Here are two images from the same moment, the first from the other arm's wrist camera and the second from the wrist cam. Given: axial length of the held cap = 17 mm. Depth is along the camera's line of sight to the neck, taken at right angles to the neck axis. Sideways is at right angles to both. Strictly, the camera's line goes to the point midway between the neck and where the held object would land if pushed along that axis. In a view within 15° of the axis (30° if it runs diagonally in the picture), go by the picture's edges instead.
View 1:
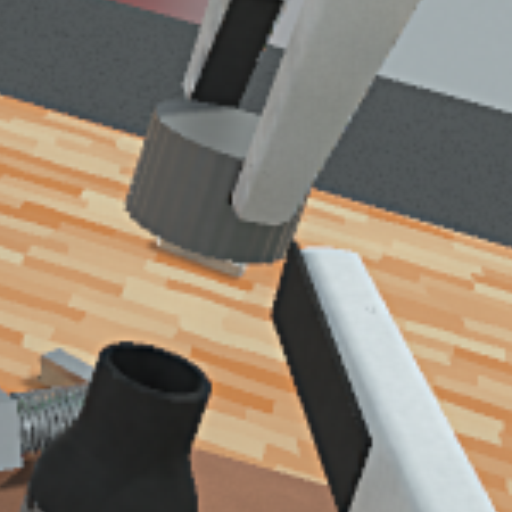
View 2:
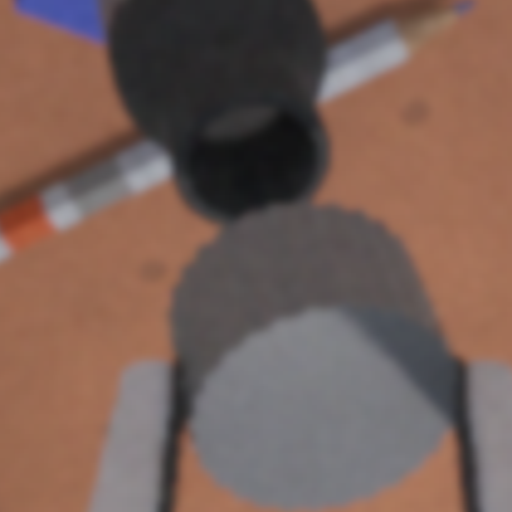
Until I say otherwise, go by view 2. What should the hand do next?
It's lined up and straight, so push it straight on.
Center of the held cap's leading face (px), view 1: [205, 227]
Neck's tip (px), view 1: [156, 369]
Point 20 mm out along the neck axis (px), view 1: [191, 265]
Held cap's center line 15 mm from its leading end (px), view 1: [233, 143]
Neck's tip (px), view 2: [253, 164]
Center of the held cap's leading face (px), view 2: [294, 306]
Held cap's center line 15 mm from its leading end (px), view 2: [324, 400]
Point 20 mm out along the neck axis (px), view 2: [284, 264]
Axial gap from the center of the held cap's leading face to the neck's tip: 2.72 cm
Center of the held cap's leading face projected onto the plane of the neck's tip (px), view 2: [250, 166]
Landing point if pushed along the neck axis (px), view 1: [157, 370]
